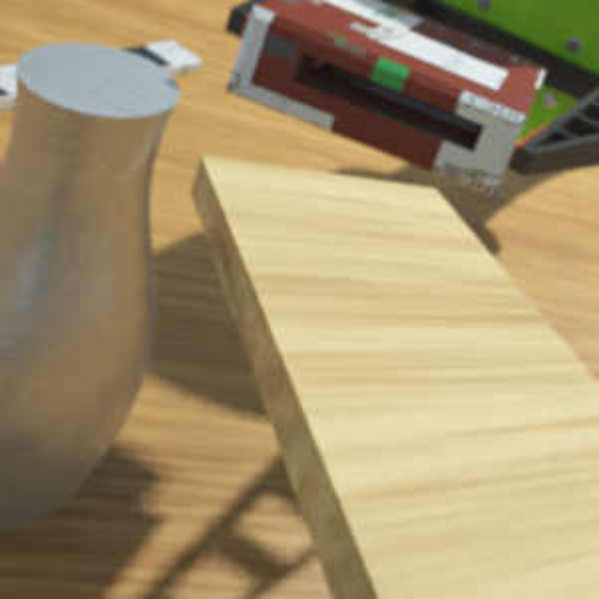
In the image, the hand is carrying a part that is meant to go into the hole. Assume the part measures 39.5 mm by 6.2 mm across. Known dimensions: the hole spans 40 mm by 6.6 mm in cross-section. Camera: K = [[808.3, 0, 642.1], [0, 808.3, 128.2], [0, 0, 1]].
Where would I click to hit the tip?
(323, 189)
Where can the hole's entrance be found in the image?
(389, 103)
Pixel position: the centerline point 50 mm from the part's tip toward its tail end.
(434, 369)
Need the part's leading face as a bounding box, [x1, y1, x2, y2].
[189, 154, 434, 218]
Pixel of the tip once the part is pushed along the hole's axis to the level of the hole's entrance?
(380, 132)
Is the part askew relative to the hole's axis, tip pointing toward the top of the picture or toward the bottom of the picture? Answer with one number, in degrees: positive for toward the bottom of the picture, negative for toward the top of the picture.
-10
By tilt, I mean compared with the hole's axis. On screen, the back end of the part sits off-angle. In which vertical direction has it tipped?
Down
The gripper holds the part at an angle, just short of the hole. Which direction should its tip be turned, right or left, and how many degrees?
Right, 32 degrees
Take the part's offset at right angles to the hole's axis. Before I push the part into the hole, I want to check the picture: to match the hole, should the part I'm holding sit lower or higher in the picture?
higher
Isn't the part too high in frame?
No
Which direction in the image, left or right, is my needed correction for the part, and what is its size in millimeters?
Right, 2.4 mm
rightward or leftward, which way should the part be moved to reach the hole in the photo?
rightward
